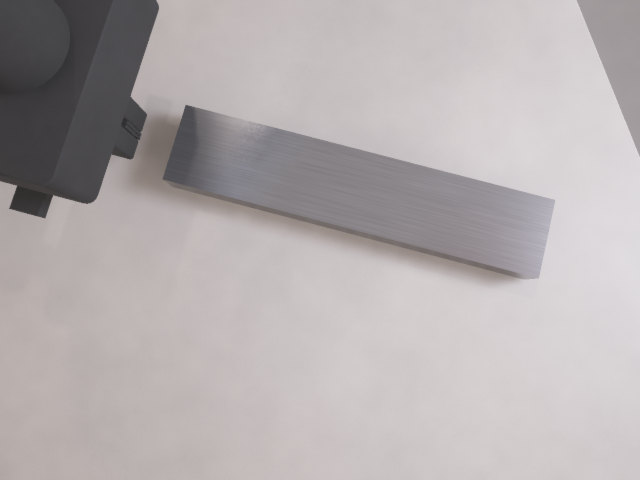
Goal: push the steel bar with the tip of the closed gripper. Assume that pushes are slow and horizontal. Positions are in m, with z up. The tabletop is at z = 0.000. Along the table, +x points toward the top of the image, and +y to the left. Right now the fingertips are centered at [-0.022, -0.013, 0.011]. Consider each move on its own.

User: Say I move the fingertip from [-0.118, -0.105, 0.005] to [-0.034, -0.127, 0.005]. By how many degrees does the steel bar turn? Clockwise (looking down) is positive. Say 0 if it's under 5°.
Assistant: 28

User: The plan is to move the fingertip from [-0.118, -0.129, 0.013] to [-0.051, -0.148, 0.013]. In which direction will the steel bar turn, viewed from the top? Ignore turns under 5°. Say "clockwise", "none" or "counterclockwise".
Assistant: none

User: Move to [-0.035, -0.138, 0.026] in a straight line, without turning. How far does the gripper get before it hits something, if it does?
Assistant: About 0.022 m
